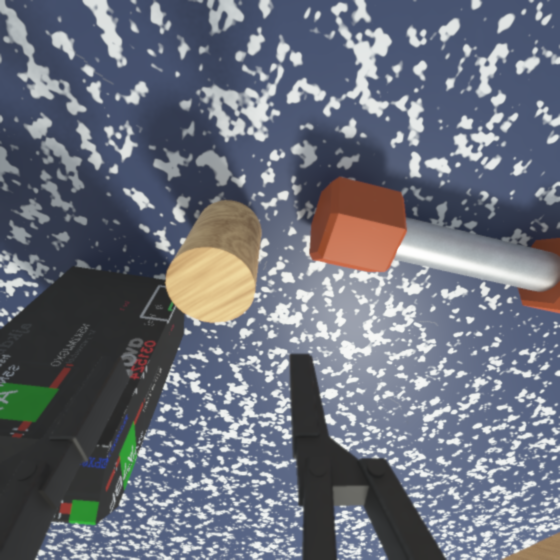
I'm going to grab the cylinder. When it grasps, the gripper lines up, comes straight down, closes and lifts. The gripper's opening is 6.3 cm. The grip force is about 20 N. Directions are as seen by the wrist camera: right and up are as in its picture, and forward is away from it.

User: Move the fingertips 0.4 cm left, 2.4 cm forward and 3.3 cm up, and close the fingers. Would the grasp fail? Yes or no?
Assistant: No

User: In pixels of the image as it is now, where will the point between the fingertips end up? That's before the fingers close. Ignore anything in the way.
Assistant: (210, 281)
